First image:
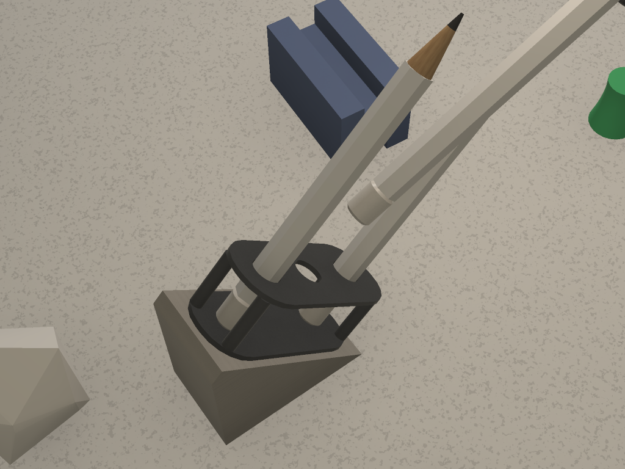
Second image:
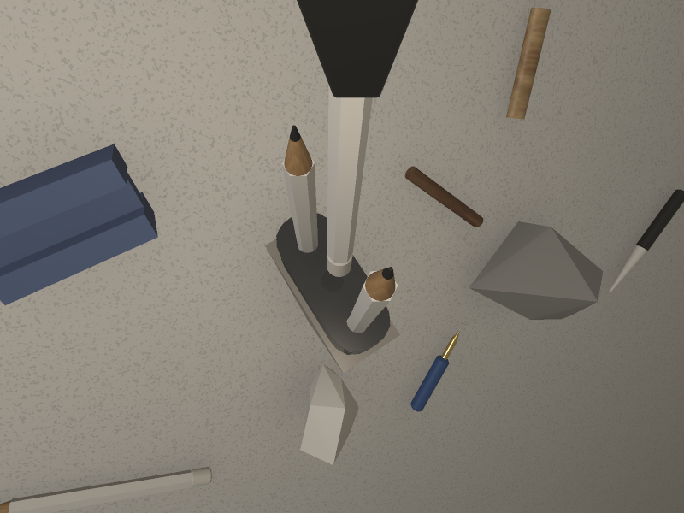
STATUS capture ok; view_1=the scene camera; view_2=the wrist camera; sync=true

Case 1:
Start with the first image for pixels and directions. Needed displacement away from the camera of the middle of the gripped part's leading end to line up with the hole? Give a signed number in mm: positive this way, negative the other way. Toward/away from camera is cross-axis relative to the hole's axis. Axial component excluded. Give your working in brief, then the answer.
The first image: leading end at [356, 215], hole at [308, 271]
The second image: leading end at [338, 266], hole at [332, 280]
Let g be the gap along the axis, d the offset away from the first image's camera, and s the offset to the right in the first image
s ≈ 1.1 mm
In the first image it looks 24.5 mm out along the axis: 0.92 g + 0.4 d = 24.5
In the second image it looks 2.2 mm across the axis (right is positive): -0.9 d + 0.43 s = 2.2
Solving: g = 27.5 mm, d = -1.9 mm
So: 1.9
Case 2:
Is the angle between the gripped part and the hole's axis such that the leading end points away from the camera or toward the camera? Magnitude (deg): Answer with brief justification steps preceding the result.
If it were straight, the gripped part would be seen about 71° from end-on
It's seen about 77° from end-on
Its back end leans 77 - 71 = 6° away from the camera, so its leading end points toward the camera
So: 6 degrees toward
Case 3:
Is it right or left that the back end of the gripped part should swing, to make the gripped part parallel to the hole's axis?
Left
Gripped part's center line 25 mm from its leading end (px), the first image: [411, 165]
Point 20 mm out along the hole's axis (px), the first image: [341, 228]
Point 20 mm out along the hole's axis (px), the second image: [333, 271]
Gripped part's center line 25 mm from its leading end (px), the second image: [340, 238]
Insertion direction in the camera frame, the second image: [-0.04, 0.27, 0.96]
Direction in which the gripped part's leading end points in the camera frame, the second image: [-0.04, 0.45, 0.89]
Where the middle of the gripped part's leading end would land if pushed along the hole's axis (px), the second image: [336, 280]
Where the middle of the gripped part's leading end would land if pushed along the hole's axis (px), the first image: [309, 274]
